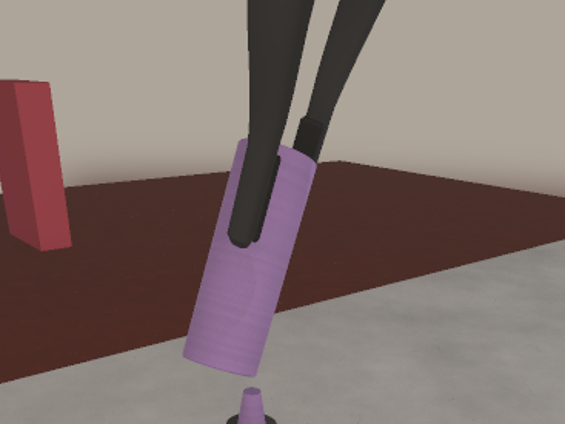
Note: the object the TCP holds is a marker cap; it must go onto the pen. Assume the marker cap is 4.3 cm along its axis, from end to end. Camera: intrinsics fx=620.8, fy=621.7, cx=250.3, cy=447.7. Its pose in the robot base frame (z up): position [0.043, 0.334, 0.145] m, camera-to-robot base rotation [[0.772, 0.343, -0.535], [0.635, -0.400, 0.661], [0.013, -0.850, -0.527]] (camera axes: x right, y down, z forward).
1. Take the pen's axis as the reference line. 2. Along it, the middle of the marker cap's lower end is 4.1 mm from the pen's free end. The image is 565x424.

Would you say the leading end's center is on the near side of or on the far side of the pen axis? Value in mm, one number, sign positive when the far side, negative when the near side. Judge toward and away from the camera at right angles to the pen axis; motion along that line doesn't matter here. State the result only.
+3.5
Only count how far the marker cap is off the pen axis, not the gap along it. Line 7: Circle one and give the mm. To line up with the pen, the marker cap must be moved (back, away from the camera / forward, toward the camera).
Forward, toward the camera, 3.5 mm
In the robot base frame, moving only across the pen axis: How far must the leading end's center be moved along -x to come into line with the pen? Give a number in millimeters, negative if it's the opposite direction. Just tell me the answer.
-7.5
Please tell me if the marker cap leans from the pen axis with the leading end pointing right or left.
left
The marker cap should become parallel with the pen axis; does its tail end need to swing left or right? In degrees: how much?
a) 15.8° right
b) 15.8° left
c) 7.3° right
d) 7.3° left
b
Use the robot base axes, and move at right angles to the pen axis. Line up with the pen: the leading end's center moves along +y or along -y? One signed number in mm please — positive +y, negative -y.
+1.9
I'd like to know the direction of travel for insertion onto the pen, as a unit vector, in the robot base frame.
[0.00, 0.00, -1.00]
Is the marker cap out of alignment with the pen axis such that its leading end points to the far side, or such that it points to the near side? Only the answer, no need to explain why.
near side
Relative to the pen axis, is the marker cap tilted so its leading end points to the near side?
yes
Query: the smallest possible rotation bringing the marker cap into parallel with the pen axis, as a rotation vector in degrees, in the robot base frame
[25, 0, 0]
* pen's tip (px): (252, 391)
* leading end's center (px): (219, 366)
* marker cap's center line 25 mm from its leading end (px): (252, 247)
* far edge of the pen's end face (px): (251, 387)
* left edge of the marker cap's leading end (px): (182, 355)
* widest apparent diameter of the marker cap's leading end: 76 px
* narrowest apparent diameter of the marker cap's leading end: 7 px
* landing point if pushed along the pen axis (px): (219, 383)
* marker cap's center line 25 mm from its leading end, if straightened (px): (217, 245)
